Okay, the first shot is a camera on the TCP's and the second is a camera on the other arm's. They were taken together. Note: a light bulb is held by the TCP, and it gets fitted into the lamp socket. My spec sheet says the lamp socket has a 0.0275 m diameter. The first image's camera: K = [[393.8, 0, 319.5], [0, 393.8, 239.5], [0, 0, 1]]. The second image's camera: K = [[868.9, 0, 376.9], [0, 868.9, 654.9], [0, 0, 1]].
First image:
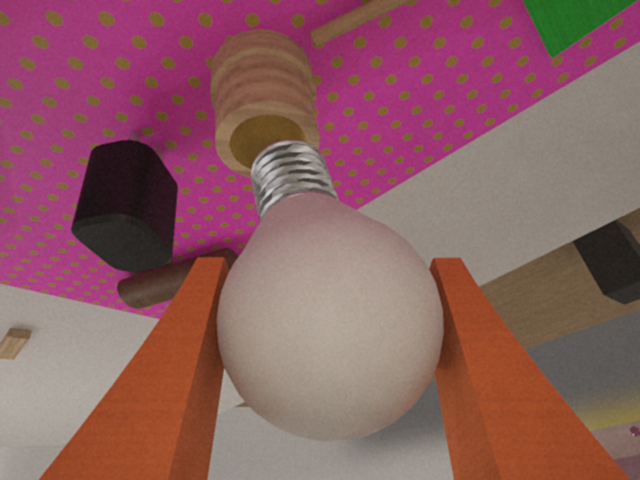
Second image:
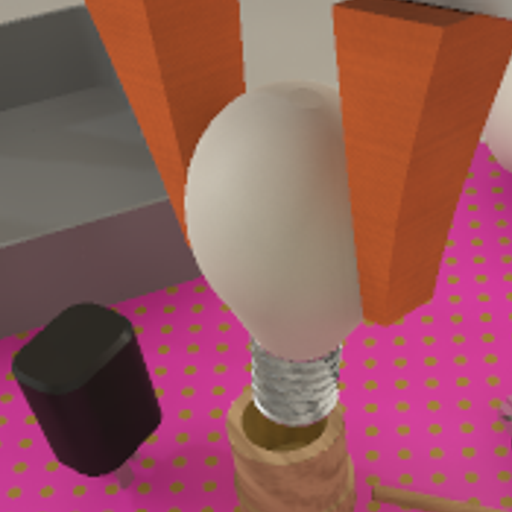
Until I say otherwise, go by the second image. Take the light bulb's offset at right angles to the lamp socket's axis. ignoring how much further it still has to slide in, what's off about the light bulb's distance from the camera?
it's too close
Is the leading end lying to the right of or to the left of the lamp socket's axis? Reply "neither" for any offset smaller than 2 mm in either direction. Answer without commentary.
Right
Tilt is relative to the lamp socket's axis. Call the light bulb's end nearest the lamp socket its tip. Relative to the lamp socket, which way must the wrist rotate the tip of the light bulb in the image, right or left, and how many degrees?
Right, 7.9 degrees
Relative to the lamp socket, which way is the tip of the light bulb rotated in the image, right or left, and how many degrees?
Left, 7.9 degrees
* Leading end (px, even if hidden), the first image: (287, 168)
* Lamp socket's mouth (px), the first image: (268, 145)
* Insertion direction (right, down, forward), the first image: [-0.13, -0.83, 0.54]
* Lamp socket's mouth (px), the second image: (284, 418)
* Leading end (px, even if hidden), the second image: (294, 396)
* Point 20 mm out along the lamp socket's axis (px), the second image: (276, 369)
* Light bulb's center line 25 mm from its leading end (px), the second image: (297, 329)
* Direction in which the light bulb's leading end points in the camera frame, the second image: [-0.11, 0.49, 0.87]
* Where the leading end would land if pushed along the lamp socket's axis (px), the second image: (299, 426)
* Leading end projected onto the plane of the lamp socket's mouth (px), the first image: (284, 143)
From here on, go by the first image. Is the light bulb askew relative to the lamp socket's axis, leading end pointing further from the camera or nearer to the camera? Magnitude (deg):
Further, 5.6°
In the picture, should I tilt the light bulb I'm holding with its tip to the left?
No
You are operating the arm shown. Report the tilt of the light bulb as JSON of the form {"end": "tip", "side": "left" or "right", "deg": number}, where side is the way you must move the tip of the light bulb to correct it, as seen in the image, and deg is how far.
{"end": "tip", "side": "right", "deg": 5.7}
